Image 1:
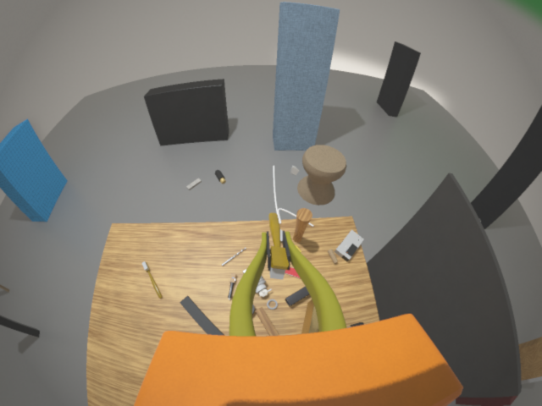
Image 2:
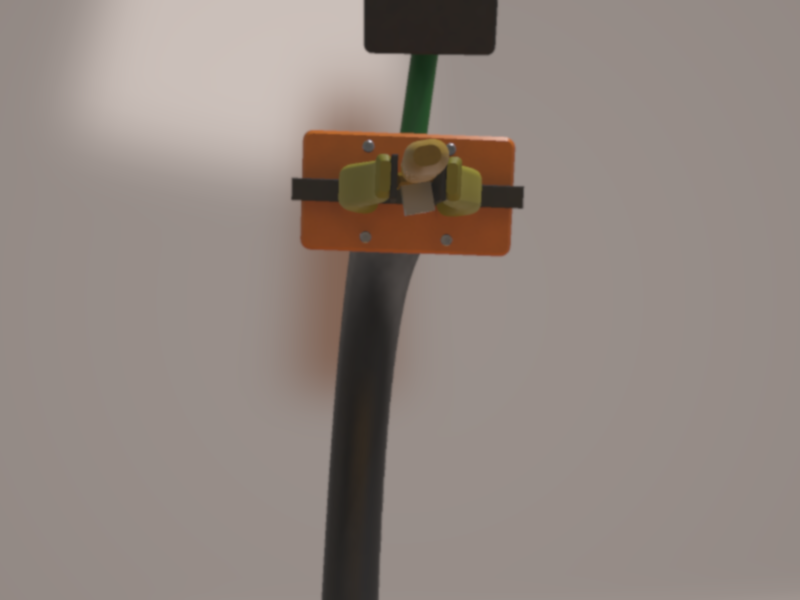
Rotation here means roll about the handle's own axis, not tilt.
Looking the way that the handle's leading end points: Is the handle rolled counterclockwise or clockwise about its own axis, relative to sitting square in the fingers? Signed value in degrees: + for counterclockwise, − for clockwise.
-12.0
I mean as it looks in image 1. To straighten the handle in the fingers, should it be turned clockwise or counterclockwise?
Counterclockwise
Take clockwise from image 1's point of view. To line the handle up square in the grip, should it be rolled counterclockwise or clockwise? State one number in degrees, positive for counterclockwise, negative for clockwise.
+12.0
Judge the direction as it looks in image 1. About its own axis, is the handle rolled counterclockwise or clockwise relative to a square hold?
Clockwise
